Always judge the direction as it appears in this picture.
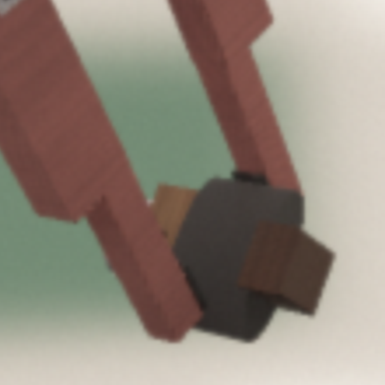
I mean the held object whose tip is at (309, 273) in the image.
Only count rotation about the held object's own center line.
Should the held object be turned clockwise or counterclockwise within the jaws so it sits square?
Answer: clockwise

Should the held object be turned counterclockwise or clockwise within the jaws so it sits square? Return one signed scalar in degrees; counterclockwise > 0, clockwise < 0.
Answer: -28
